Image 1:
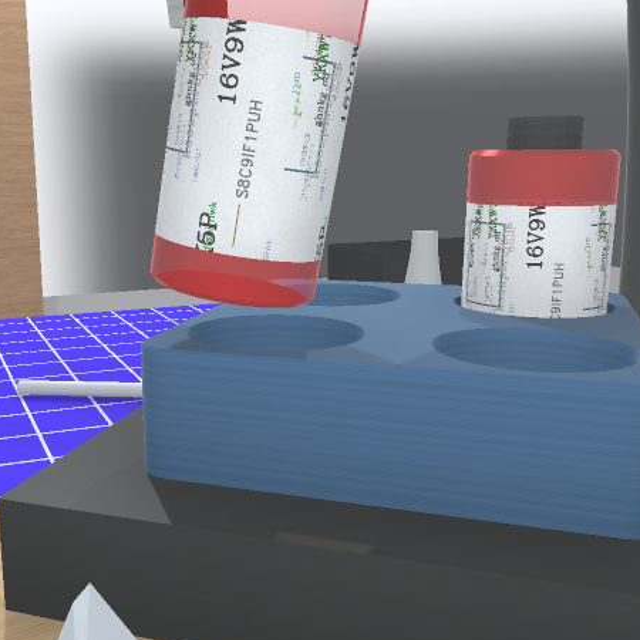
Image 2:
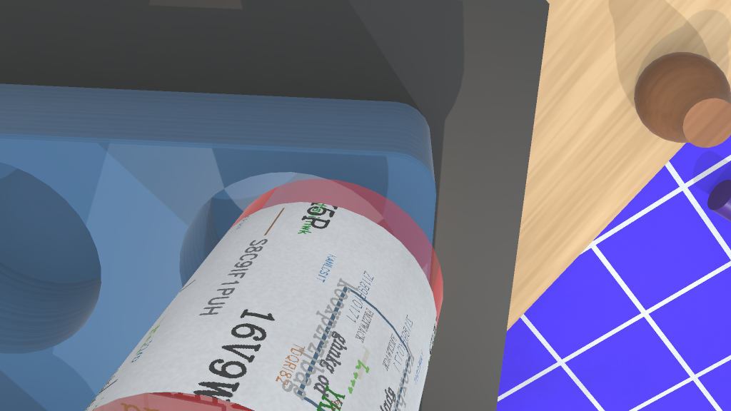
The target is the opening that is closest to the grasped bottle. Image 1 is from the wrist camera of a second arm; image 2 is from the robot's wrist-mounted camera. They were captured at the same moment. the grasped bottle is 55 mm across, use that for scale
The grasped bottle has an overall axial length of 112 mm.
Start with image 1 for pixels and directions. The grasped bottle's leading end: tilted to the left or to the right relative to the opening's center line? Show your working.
Leading end at (231, 287)
50 mm back along its center line: (255, 134)
If it were straight, that would be at (230, 132)
The difference has a component of 25.3 px to the right
At about 3.14 px/mm, that's 25.3 / 3.14 = 8.1 mm
Its rear end leans asin(8.1 / 50) = 9° that way, so its leading end points to the left
So: Left
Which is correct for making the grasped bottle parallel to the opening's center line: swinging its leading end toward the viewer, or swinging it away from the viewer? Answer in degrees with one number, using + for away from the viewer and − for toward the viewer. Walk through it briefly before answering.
If it were straight, the grasped bottle would be seen about 81° from end-on
It's seen about 79° from end-on
Its rear end leans 81 - 79 = 2° toward the viewer, so its leading end points away from the viewer
So: -2
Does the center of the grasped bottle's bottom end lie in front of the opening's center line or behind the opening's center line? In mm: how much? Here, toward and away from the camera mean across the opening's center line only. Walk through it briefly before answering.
Image 1: leading end at (231, 287), opening at (275, 331)
Image 2: leading end at (333, 277), opening at (291, 276)
Let g be the gap along the axis, d the offset away from image 1's camera, and s the offset to the right in image 1
s ≈ -14.8 mm
In image 1 it looks 14.3 mm out along the axis: 0.98 g + 0.2 d + 0.01 s = 14.3
In image 2 it looks -2.1 mm out along the axis: 0.52 g + 0.74 d + 0.43 s = -2.1
Solving: g = 15.8 mm, d = -5.4 mm
So: 5.4 mm in front
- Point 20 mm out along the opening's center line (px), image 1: (275, 273)
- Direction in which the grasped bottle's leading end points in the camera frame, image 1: [-0.15, 0.96, 0.25]
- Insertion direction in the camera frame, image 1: [0.01, 0.98, 0.22]
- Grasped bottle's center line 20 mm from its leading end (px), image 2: (312, 322)
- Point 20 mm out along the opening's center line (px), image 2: (281, 316)
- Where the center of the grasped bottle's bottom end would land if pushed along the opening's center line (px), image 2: (338, 247)
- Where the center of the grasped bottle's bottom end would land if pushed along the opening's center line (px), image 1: (231, 334)
